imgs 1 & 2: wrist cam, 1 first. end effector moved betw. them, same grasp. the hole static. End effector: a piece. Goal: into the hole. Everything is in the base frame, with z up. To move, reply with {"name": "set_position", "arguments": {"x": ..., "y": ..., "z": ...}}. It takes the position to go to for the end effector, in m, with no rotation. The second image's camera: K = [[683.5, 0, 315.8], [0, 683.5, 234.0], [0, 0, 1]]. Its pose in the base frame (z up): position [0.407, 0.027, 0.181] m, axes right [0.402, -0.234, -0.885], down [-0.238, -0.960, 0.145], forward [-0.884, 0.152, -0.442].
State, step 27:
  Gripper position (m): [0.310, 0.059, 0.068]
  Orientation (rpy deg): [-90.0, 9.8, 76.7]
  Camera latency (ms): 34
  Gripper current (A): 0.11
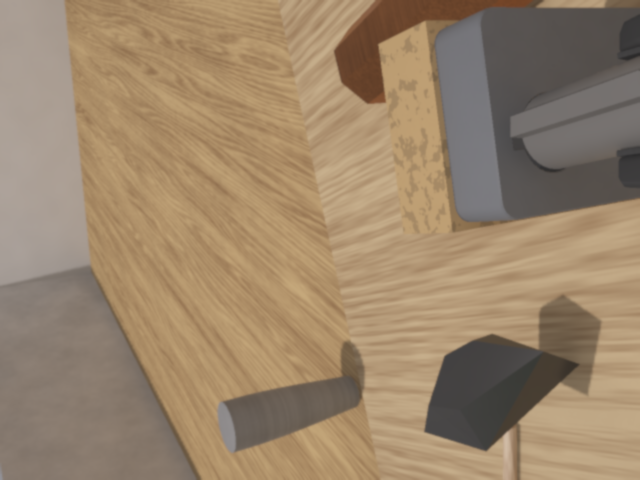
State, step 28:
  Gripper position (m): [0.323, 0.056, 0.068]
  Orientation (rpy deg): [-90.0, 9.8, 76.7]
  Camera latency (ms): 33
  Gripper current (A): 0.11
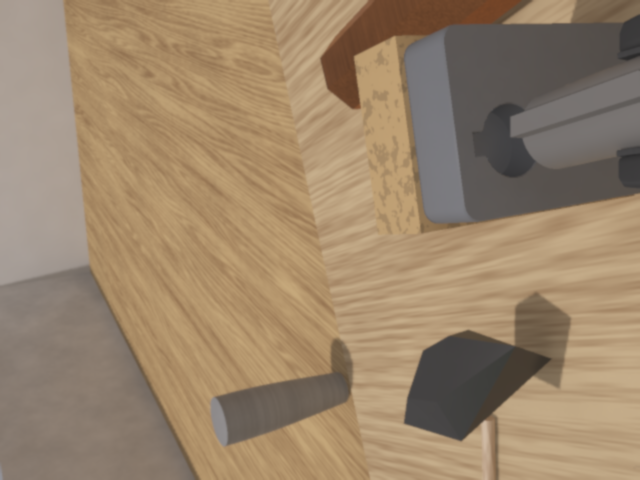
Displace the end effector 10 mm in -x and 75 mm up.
{"name": "set_position", "arguments": {"x": 0.313, "y": 0.056, "z": 0.143}}
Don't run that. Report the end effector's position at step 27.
[0.310, 0.059, 0.068]
